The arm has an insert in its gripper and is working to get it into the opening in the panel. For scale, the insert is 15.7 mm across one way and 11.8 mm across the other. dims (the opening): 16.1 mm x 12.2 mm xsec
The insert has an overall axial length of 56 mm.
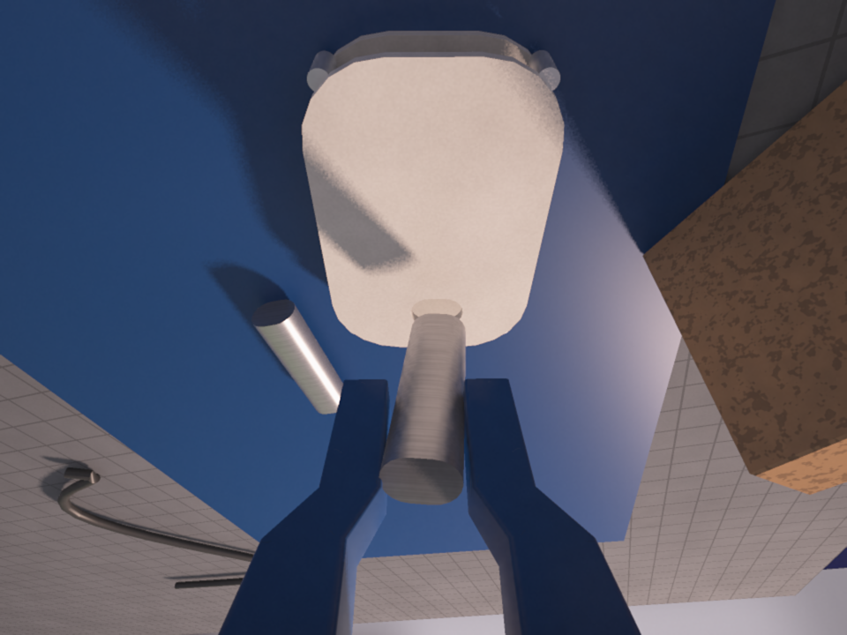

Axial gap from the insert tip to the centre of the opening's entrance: 11 mm
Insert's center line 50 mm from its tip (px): (423, 458)
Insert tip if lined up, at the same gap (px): (437, 340)
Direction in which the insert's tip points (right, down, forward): [0.09, -0.47, 0.88]
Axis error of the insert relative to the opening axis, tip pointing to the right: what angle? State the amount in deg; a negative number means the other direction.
4.3
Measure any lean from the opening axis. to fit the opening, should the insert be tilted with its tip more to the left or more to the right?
left
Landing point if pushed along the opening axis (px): (437, 304)
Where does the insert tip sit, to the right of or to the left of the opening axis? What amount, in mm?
0 mm
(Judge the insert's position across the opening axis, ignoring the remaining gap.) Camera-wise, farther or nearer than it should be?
Nearer
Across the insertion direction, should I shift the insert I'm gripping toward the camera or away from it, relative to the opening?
I should shift it away from the camera.
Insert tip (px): (438, 331)
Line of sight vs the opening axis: 46.4°
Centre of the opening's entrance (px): (436, 312)
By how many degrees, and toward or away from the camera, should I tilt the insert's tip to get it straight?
19.0 degrees, toward the camera.
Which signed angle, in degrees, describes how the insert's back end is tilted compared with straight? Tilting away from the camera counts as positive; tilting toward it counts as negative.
-19.0°
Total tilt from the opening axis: 19.5°
